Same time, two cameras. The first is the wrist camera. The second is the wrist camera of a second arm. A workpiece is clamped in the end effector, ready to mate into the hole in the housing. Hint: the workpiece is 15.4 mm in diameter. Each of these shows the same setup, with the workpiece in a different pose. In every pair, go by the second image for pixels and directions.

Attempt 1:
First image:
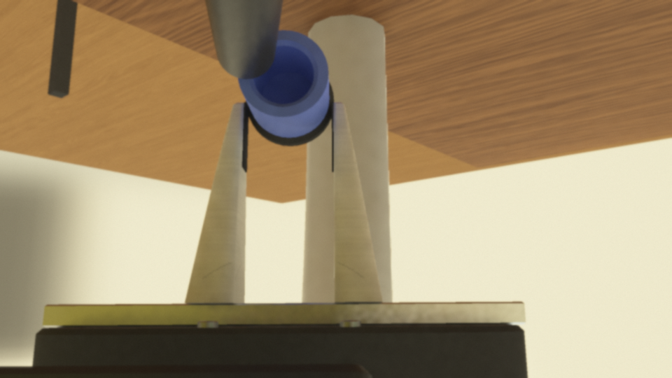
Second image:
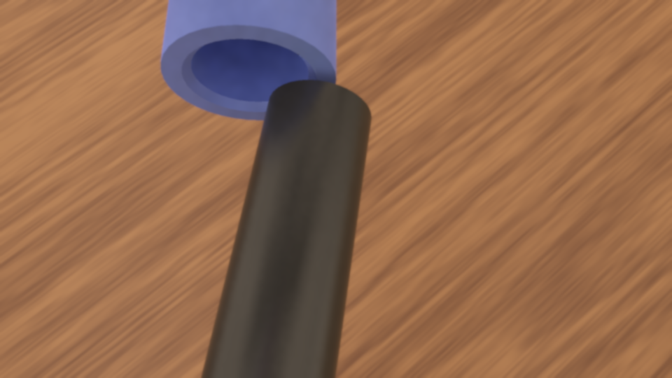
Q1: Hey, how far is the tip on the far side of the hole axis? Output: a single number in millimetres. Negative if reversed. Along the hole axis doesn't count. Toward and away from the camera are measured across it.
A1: 4
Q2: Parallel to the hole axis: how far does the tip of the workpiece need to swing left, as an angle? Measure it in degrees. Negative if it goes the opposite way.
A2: 9
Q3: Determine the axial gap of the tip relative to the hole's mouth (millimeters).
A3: 2 mm

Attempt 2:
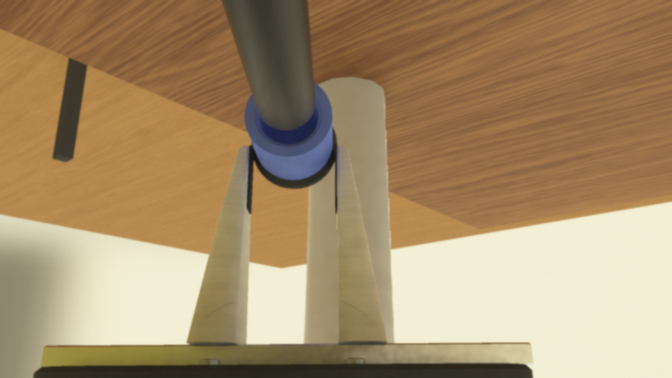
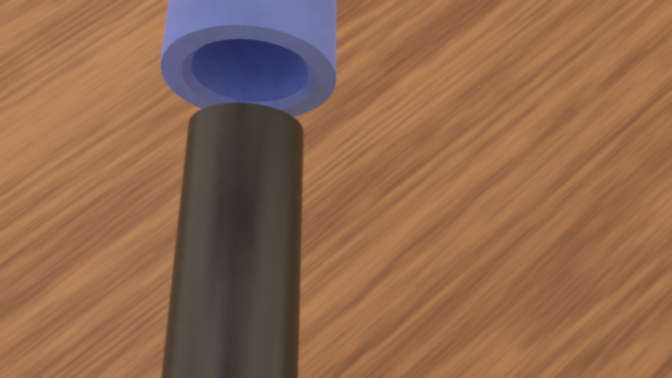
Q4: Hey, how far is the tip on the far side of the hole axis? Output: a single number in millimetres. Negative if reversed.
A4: 0
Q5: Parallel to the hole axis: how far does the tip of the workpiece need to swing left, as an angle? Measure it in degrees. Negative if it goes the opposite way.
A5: 0
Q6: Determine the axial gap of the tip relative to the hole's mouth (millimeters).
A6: 8 mm

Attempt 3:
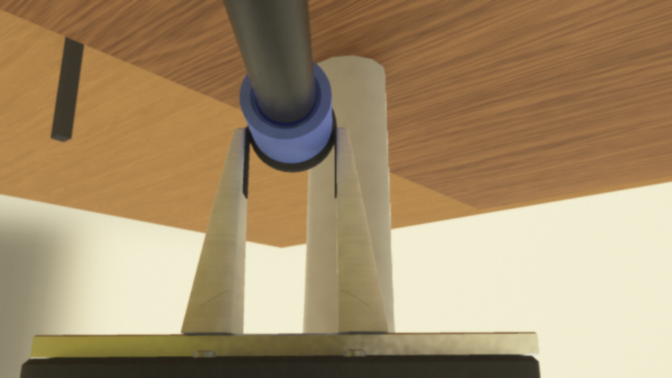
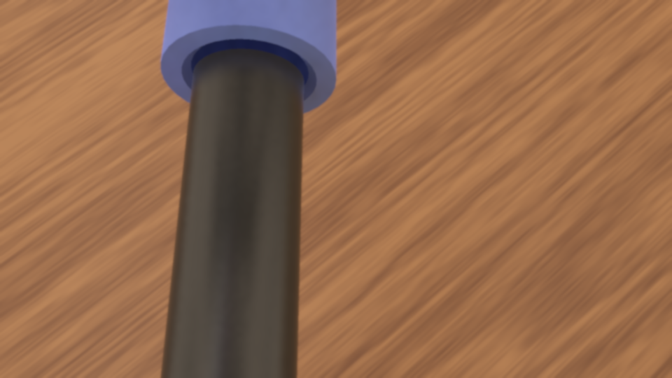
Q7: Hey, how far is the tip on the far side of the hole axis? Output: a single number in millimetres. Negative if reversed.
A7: 0
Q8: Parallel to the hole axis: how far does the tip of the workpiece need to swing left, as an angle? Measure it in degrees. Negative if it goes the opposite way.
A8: 0
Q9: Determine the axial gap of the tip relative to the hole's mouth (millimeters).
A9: 0 mm

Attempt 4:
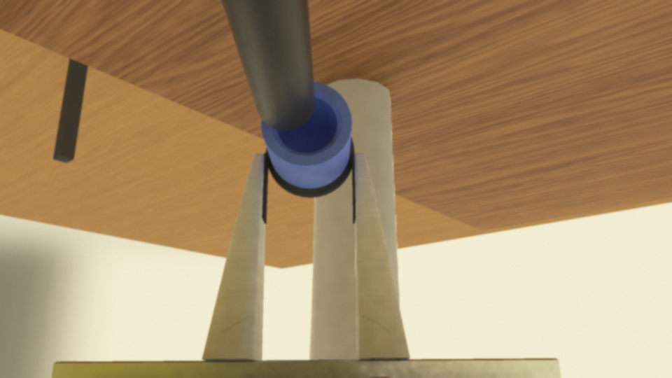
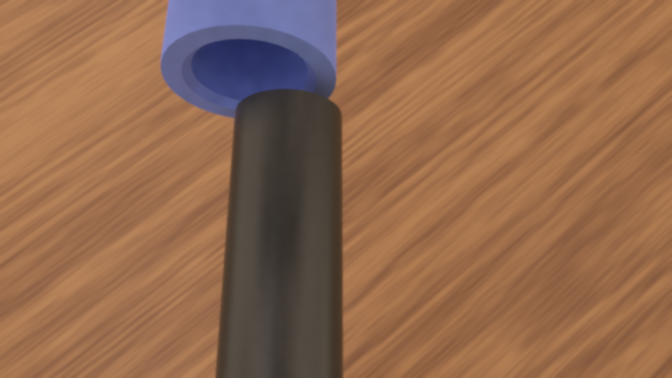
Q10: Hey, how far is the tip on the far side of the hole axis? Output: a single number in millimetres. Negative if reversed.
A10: 3
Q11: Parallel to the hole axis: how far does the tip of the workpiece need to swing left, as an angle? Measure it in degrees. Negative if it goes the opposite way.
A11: 0
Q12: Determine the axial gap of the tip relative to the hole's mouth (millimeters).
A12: 4 mm

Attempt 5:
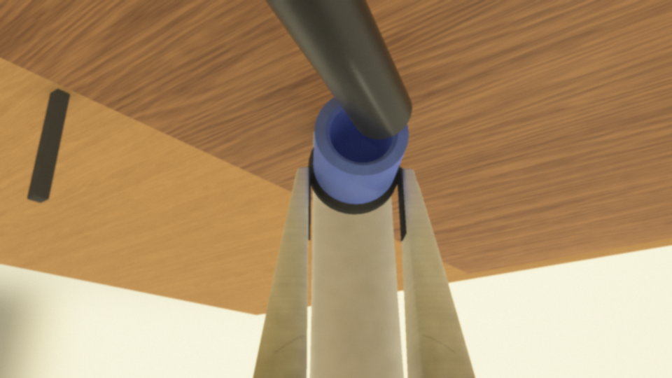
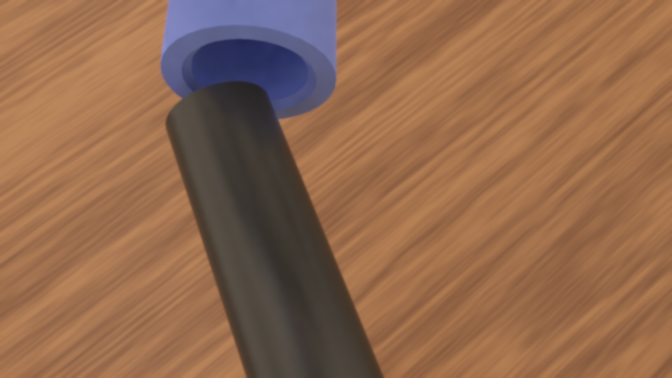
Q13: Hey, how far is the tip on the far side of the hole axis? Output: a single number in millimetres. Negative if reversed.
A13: 5
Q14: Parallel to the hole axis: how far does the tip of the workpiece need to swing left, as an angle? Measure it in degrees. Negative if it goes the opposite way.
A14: -21
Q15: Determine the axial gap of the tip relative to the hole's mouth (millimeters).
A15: 3 mm
